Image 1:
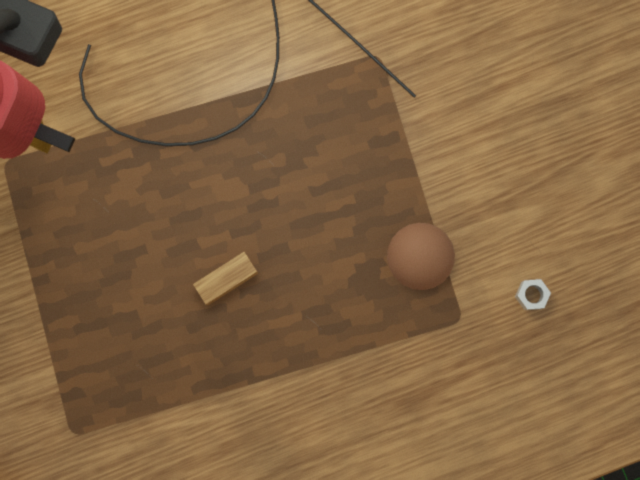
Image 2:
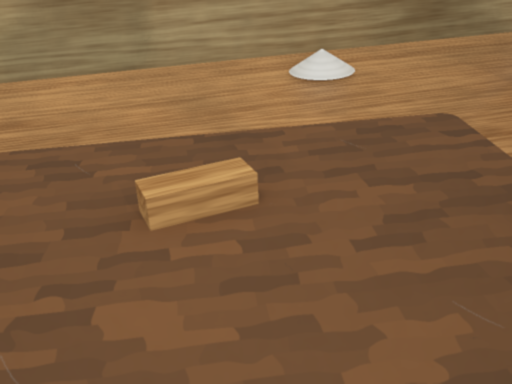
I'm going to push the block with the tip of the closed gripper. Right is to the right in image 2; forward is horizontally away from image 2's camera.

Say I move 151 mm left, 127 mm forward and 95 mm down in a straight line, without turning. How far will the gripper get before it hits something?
About 182 mm
